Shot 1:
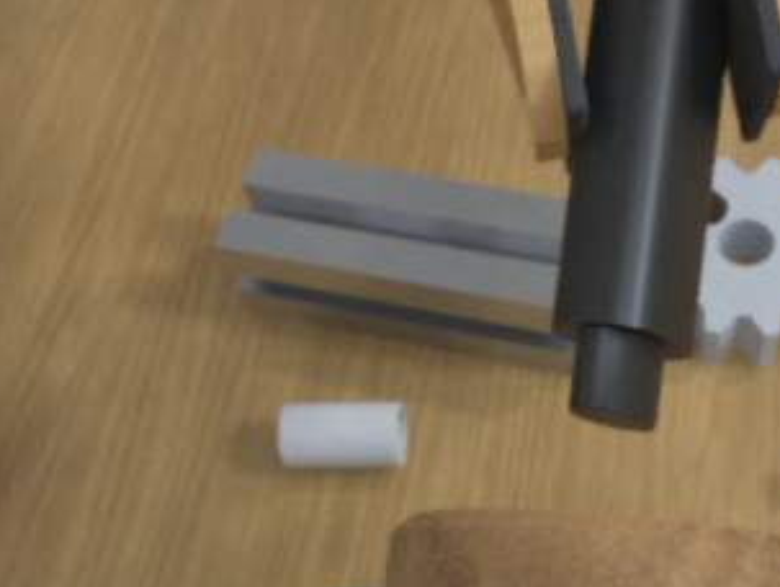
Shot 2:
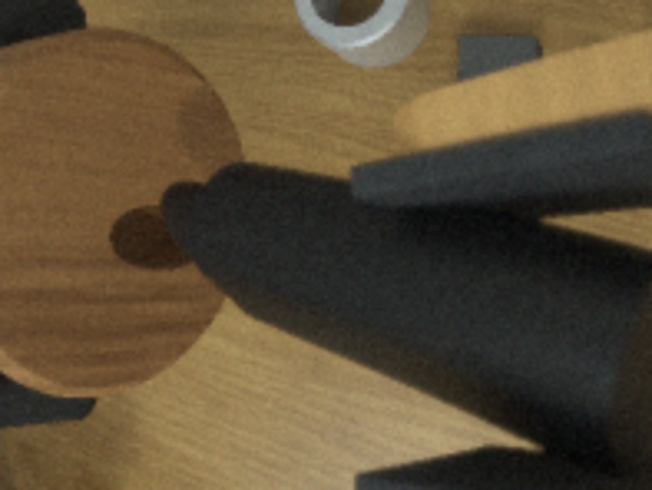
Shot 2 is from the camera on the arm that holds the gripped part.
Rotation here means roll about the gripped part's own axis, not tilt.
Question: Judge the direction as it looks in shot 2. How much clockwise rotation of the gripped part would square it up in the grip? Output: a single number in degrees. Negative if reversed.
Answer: -31
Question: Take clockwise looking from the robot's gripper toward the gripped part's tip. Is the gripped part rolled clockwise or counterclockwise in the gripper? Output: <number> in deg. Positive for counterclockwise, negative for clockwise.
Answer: -31
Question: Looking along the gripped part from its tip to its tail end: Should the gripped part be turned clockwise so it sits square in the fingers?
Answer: yes
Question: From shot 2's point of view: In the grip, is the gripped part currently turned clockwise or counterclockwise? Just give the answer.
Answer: clockwise
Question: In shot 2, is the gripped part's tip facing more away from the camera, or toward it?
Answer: away
